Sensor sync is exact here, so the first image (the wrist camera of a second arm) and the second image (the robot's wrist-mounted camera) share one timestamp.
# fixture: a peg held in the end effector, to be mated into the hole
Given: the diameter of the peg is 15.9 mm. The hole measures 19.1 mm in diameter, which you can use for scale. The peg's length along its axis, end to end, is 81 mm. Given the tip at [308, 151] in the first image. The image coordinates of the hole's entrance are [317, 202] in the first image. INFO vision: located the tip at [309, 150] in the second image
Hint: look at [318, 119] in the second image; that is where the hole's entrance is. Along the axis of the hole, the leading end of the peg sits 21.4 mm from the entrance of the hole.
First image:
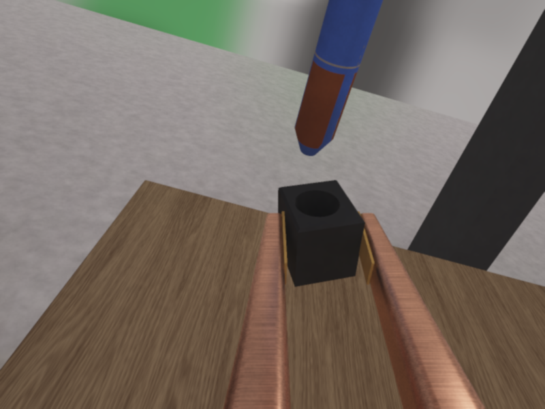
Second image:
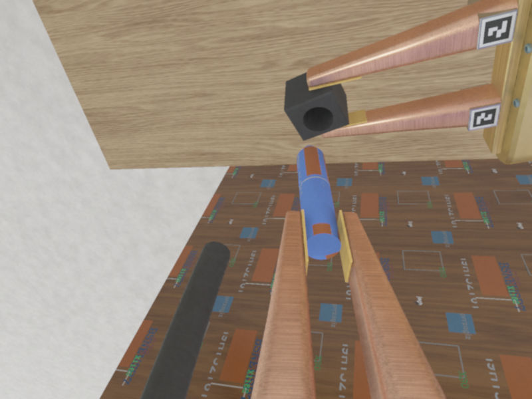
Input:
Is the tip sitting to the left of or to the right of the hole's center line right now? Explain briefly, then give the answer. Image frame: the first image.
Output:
Tip at [308, 151], hole at [317, 202]
Gap along the axis ≈ 21.4 mm
Pushed straight in, it lands at [305, 194]
Its miss has a component of 12.3 px to the left
Scale that way ≈ 2.33 px/mm
Offset = 12.3 / 2.33 = 5.3 mm
So: Left
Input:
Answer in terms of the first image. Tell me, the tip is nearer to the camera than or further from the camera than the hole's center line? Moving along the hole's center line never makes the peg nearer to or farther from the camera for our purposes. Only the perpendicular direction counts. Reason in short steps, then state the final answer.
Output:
The first image: tip at [308, 151], hole at [317, 202]
The second image: tip at [309, 150], hole at [318, 119]
Let g be the gap along the axis, d the offset away from the first image's camera, and s the offset to the right in the first image
s ≈ -5.3 mm
In the first image it looks 20.7 mm out along the axis: 0.81 g + 0.59 d + 0.01 s = 20.7
In the second image it looks -5.7 mm across the axis (right is positive): -1.0 d - 0.04 s = -5.7
Solving: g = 21.3 mm, d = 5.9 mm
So: Further
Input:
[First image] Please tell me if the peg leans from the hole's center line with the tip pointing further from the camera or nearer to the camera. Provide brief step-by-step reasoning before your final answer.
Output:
If it were straight, the peg would be seen about 61° from end-on
It's seen about 57° from end-on
Its back end leans 61 - 57 = 4° nearer to the camera, so its tip points further from the camera
So: Further
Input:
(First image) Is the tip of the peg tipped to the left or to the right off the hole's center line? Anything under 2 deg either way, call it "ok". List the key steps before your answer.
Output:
Tip at [308, 151]
50 mm back along its center line: [347, 25]
If it were straight, that would be at [316, 17]
The difference has a component of 31.4 px to the right
At about 3.1 px/mm, that's 31.4 / 3.1 = 10.1 mm
Its back end leans asin(10.1 / 50) = 12° that way, so its tip points to the left
So: Left
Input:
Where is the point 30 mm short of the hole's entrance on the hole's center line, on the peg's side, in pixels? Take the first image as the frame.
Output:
[322, 139]
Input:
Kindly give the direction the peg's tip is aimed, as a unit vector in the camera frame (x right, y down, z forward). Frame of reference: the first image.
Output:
[-0.19, 0.72, 0.67]
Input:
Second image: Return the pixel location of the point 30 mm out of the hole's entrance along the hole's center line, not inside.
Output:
[318, 152]
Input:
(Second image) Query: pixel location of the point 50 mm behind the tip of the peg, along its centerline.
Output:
[316, 202]
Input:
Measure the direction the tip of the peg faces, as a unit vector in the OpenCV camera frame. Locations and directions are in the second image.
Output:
[0.02, -0.61, 0.79]
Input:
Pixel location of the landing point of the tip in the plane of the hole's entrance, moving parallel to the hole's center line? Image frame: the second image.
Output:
[309, 126]
